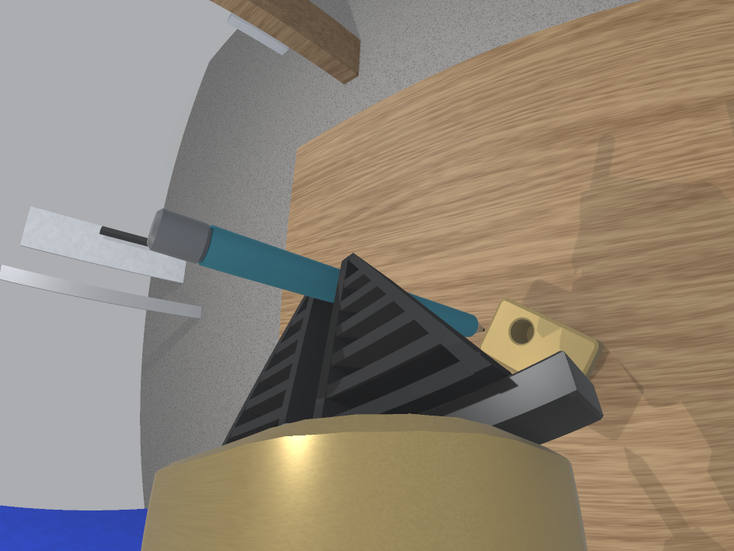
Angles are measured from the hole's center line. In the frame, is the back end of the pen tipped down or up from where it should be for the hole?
up

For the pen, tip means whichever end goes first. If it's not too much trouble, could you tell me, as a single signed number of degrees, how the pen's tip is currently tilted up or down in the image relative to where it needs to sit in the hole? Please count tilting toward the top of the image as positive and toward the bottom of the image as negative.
-3.0°

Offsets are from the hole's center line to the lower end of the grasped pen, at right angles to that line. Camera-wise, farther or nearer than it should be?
Farther

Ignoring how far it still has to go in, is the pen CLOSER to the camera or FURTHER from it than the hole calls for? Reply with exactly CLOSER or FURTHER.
FURTHER

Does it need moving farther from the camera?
No.

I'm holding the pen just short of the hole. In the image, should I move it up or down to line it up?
up

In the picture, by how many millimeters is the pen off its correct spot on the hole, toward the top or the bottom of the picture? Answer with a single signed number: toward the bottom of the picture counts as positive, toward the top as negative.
+2.6 mm

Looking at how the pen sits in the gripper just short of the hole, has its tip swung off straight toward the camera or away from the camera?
Its tip has swung 7.5° toward the camera.

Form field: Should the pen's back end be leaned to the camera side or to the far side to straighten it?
The back end should be leaned 7.5° to the camera side.
